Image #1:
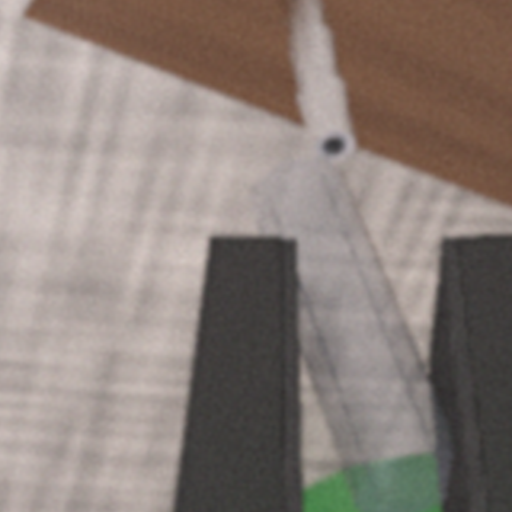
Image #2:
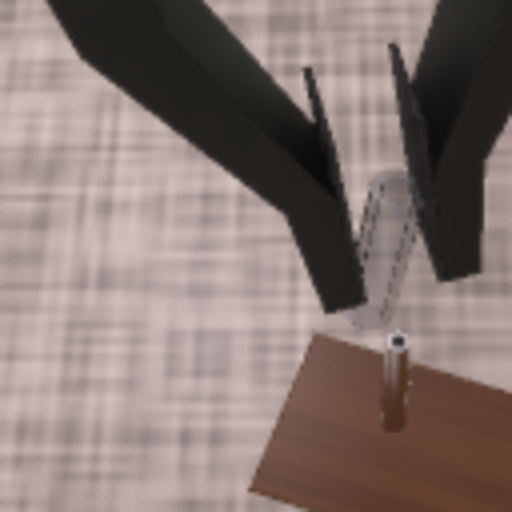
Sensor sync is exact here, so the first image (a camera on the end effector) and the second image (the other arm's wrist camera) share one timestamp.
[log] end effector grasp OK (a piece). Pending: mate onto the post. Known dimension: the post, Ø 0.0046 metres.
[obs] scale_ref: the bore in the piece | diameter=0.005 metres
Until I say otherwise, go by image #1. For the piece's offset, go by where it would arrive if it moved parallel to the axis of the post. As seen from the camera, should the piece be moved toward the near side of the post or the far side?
far

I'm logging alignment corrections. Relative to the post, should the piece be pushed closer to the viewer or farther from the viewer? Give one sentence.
It should be pushed farther from the viewer.

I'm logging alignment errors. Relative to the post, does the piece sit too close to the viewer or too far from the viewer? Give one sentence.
It sits too close to the viewer.

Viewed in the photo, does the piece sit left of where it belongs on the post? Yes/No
Yes

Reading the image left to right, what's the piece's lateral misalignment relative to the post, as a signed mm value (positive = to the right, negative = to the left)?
-3.9 mm

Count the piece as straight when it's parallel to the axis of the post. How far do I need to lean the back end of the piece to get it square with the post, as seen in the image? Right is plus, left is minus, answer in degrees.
-7°
